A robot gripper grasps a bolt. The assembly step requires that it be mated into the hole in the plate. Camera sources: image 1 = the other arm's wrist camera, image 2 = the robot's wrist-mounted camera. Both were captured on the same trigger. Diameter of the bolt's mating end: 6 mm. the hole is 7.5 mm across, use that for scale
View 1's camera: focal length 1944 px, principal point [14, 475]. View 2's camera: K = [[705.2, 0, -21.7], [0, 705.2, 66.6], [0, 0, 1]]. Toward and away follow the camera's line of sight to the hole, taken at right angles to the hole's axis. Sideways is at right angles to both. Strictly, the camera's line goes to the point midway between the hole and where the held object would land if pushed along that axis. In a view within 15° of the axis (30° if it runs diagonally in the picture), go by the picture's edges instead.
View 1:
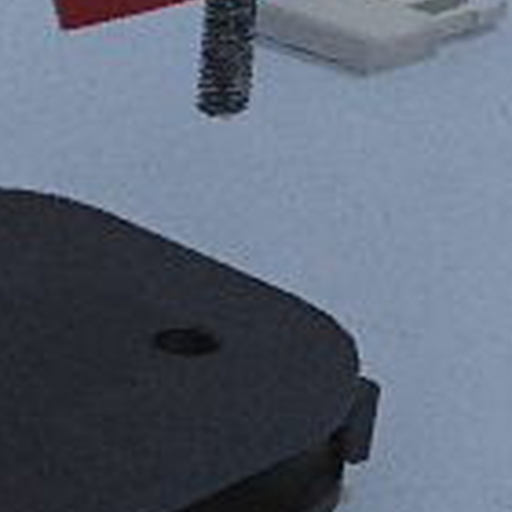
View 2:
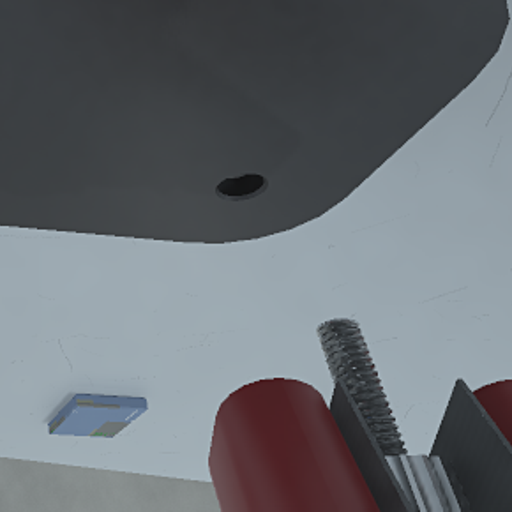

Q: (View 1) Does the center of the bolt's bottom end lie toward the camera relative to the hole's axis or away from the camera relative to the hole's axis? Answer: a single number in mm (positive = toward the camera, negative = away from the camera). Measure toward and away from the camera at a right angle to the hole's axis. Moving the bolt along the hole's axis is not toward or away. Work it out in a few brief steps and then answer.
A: View 1: tip at [222, 110], hole at [185, 338]
View 2: tip at [336, 326], hole at [241, 187]
Let g be the gap along the axis, d the offset away from view 1's camera, and s the offset to the right in view 1
s ≈ 1.4 mm
In view 1 it looks 25.2 mm out along the axis: 0.9 g + 0.44 d = 25.2
In view 2 it looks 7.4 mm across the axis (right is positive): 0.99 d + 0.11 s = 7.4
Solving: g = 24.4 mm, d = 7.3 mm
Answer: -7.3
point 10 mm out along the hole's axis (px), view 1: [194, 257]
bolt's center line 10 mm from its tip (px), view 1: [229, 19]
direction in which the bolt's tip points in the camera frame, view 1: [-0.02, 0.87, 0.49]
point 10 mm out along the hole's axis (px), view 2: [256, 241]
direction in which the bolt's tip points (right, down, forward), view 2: [0.00, -0.72, 0.69]
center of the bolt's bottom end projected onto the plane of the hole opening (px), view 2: [287, 180]
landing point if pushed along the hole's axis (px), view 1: [200, 312]
